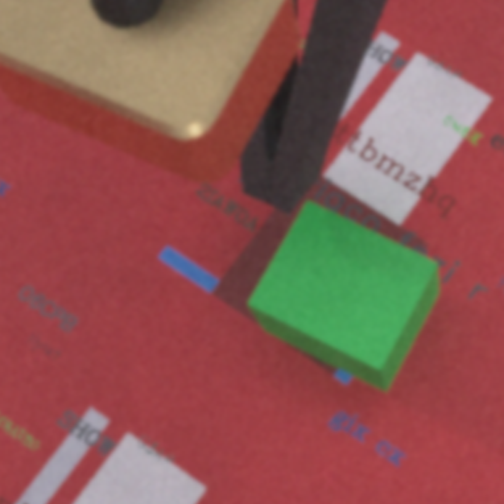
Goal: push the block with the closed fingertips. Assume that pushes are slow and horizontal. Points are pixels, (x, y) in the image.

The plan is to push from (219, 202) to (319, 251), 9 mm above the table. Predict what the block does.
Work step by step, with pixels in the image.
In the image, it goes mostly right.
The center of mass is at (348, 298). Projected to the push's height, it's at (350, 304).
The push's line passes above the center of mass.
Pushing right, above the center of mass, turns it clockwise.
Answer: It slides, and turns clockwise by about 15° (seen from above).
